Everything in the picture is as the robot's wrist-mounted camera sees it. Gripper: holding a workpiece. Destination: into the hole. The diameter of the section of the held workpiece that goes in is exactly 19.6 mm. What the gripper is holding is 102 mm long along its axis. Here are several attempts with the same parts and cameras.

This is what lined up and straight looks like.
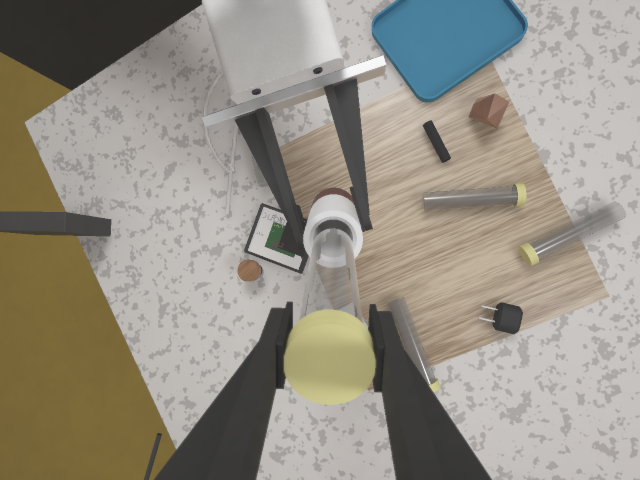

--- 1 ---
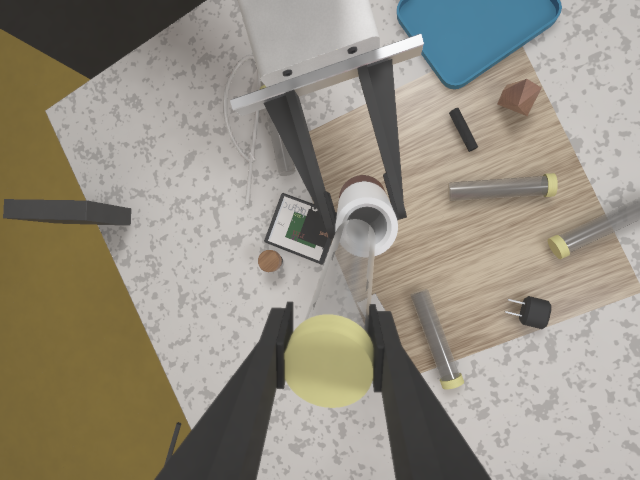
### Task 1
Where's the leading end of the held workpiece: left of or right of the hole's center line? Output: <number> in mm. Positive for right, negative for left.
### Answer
-6

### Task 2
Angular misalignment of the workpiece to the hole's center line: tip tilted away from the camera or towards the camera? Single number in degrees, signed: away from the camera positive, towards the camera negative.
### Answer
-2

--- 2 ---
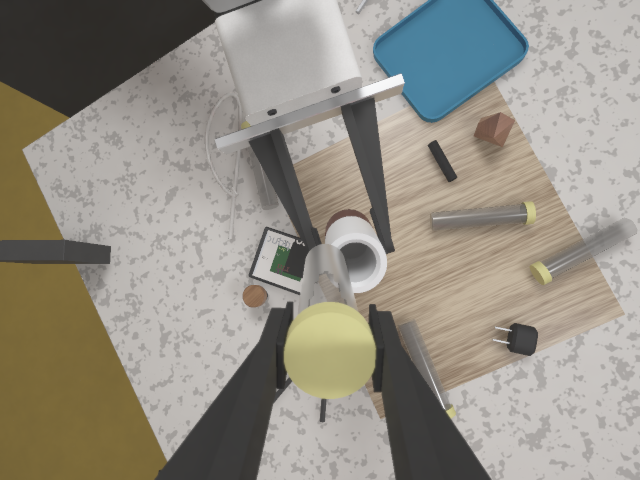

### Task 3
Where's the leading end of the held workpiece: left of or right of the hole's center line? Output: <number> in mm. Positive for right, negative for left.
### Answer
-15

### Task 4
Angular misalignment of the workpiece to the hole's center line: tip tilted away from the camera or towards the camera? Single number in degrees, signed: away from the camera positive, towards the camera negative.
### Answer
3

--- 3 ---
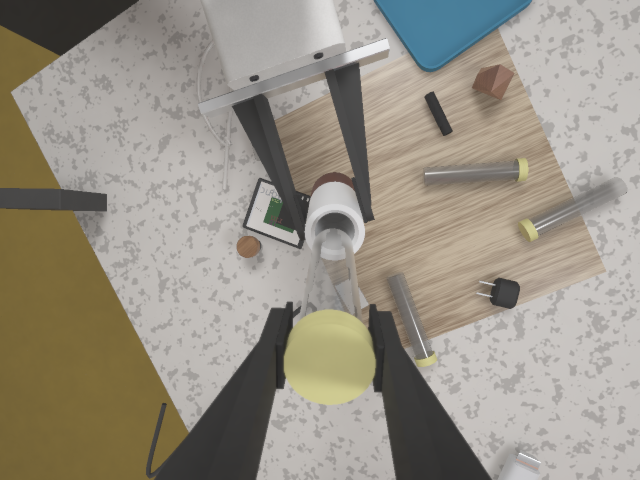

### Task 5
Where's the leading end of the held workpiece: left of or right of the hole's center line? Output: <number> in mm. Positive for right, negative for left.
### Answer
-1

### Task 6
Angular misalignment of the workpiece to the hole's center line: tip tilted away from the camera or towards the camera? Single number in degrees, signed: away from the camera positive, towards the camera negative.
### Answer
5

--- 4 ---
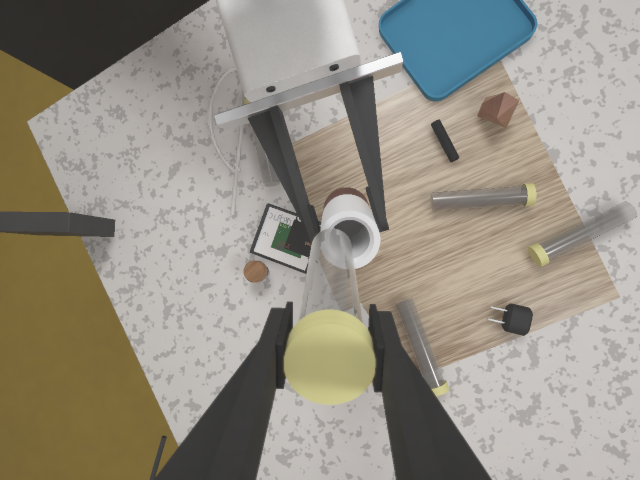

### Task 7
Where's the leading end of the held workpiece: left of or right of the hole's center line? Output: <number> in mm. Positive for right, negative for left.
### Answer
-9

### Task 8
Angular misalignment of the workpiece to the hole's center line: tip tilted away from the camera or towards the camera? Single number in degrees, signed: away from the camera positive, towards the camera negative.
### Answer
0

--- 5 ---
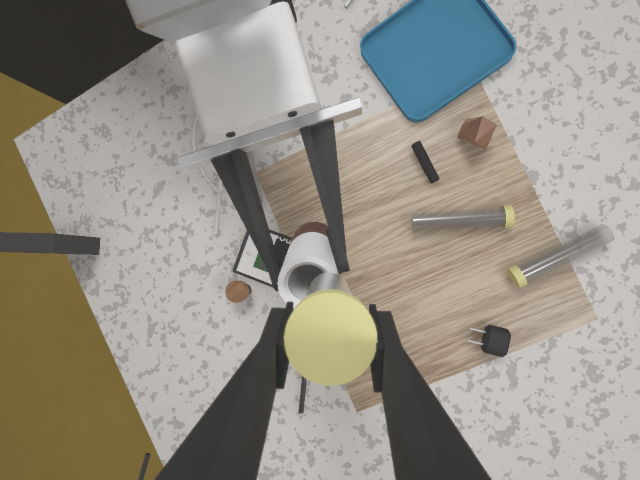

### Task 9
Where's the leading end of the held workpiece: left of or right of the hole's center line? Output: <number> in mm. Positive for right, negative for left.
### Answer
11

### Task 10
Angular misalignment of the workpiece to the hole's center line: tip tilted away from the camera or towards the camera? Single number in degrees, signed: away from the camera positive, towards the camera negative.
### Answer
16

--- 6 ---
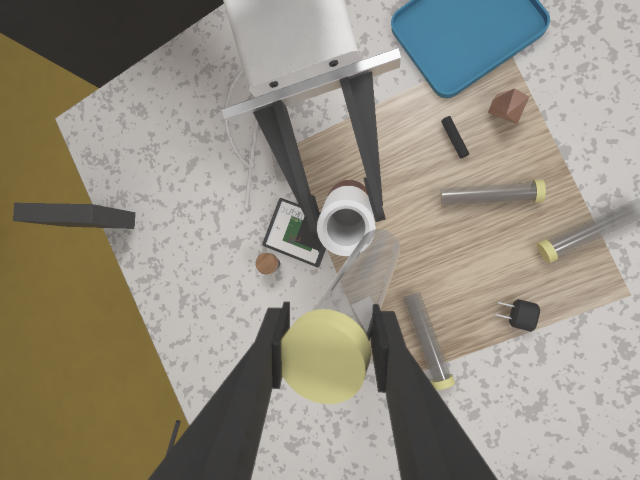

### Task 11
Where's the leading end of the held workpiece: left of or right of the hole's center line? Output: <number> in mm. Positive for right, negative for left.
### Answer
17

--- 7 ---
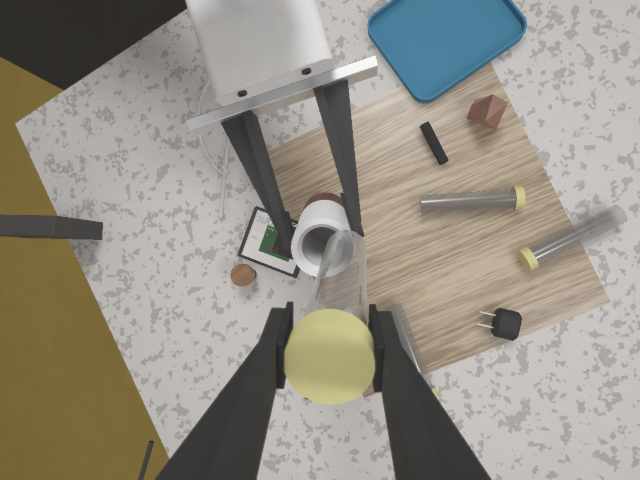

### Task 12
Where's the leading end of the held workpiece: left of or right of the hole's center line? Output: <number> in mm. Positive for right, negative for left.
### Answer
12

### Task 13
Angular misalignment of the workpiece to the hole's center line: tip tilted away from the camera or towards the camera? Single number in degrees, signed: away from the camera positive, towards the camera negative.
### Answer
0
